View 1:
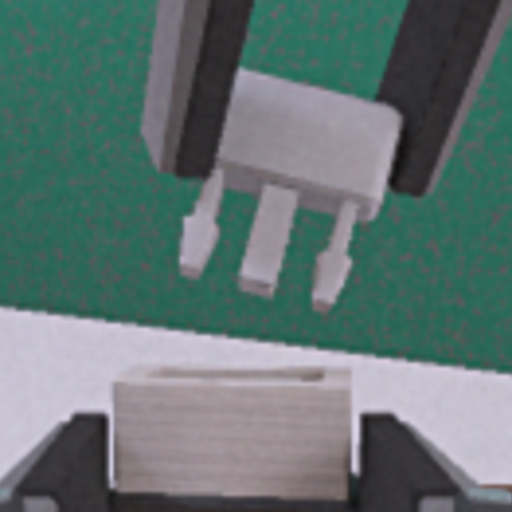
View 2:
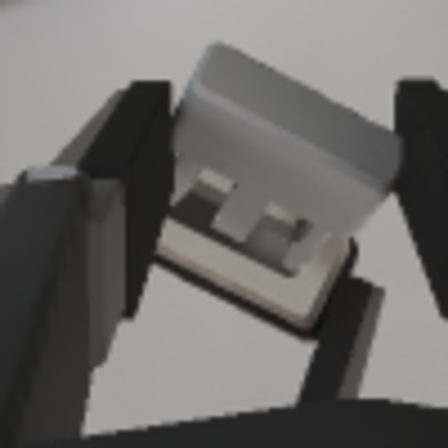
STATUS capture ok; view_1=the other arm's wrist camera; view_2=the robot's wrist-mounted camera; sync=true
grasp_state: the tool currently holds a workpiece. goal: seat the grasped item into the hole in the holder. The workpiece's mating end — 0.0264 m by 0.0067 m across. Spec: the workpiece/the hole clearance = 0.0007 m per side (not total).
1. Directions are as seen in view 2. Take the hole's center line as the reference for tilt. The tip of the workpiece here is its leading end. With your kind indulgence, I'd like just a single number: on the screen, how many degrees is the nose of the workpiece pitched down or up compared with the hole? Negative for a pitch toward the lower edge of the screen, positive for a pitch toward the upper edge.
-13°

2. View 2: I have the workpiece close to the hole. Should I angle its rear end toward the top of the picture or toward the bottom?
Bottom

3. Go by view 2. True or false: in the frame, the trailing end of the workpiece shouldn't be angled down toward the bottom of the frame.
False

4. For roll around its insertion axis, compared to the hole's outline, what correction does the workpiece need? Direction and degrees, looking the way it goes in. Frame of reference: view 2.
Clockwise 3°

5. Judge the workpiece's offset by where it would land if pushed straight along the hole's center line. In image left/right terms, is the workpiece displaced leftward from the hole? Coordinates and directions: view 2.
No

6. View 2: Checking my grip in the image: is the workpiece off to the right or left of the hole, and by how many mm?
Right, 2.2 mm

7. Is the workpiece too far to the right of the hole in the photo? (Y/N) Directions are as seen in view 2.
Y

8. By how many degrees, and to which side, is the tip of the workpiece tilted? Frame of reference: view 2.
22° to the left

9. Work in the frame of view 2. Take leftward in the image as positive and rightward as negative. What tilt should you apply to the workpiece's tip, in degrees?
-22°

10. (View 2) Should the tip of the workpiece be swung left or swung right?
It should be swung right.

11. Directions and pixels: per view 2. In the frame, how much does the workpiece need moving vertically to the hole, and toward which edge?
2.6 mm, toward the top edge

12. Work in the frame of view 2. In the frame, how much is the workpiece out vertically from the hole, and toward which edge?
2.6 mm, toward the bottom edge

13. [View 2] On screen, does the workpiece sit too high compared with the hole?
No

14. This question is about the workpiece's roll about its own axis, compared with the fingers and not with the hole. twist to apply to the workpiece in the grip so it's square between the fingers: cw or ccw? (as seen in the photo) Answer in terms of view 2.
ccw

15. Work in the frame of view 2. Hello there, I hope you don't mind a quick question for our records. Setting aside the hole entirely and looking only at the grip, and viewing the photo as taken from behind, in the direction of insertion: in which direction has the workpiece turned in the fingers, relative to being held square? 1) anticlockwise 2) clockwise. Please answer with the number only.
2

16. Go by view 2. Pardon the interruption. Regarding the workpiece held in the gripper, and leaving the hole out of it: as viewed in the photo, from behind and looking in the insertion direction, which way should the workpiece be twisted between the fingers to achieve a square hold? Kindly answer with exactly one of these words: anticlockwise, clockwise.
anticlockwise
